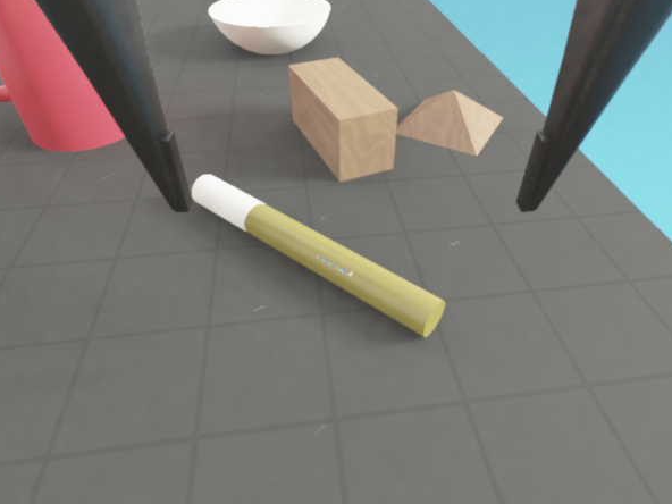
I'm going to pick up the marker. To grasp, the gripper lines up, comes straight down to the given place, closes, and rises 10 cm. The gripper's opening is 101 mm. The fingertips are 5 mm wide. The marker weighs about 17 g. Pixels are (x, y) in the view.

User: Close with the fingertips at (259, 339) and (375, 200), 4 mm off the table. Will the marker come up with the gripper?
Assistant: Yes
